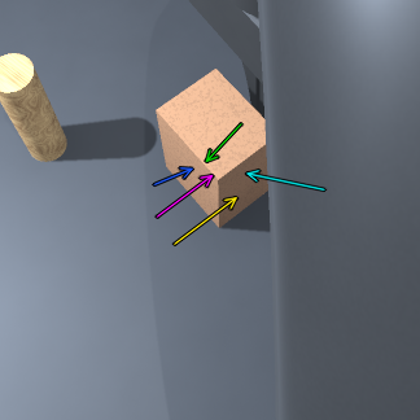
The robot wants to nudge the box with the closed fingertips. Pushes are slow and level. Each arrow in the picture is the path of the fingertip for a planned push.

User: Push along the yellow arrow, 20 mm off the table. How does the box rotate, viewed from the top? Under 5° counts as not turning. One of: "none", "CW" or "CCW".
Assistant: CCW
